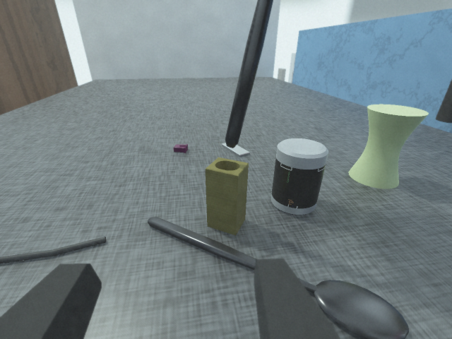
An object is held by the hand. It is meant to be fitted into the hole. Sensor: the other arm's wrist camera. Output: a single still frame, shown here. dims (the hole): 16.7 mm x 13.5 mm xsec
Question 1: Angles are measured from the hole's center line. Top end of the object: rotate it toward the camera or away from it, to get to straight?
Away
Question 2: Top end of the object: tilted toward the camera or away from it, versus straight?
Toward
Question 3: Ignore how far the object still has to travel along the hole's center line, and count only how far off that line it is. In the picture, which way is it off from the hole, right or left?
right
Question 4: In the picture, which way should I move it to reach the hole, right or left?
left
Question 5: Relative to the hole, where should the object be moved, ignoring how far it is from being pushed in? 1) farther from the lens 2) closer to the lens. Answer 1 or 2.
2
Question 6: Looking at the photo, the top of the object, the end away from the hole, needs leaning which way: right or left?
left
